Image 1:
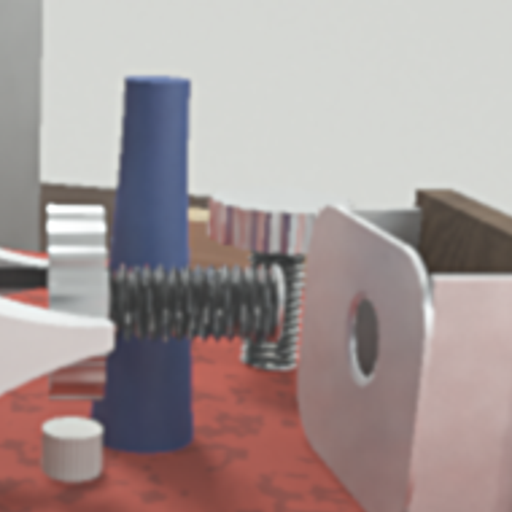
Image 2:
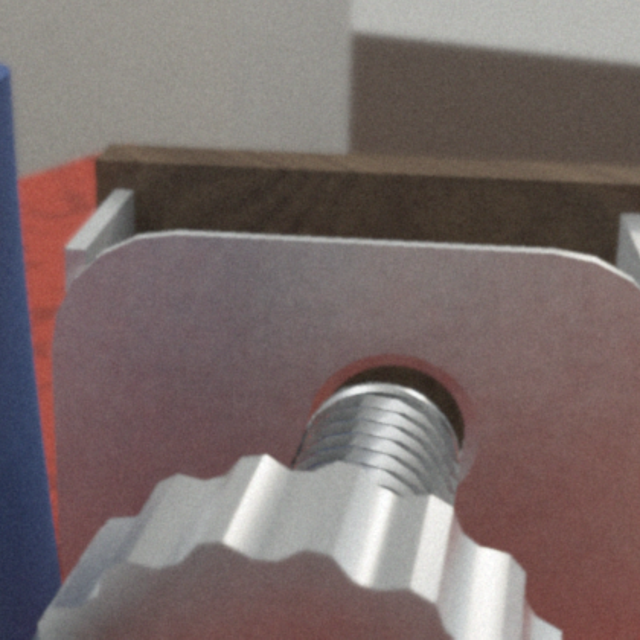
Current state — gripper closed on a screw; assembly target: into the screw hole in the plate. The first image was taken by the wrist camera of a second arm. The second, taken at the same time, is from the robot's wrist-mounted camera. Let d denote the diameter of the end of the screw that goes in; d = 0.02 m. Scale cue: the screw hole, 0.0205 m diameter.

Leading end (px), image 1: (278,304)
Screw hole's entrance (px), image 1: (361,338)
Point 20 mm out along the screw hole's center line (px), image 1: (286,339)
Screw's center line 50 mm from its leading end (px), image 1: (79,303)
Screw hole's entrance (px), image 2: (392,433)
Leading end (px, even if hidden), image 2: (382,452)
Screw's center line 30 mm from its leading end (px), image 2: (337,597)
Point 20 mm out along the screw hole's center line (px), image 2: (387,506)
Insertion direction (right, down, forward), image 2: [0.09, -0.28, 0.96]
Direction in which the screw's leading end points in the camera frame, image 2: [0.20, -0.29, 0.94]
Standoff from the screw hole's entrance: 22.6 mm
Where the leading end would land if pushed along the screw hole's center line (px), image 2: (389,375)
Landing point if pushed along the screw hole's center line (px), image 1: (364,303)
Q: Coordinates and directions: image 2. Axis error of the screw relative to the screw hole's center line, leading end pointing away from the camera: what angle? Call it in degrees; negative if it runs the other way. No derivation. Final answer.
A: -1
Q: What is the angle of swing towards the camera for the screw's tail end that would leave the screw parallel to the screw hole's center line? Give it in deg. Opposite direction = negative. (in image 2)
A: 1
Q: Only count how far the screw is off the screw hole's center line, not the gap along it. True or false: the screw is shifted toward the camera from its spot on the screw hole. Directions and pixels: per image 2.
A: True
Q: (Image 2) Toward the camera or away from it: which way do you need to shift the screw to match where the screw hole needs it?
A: Away
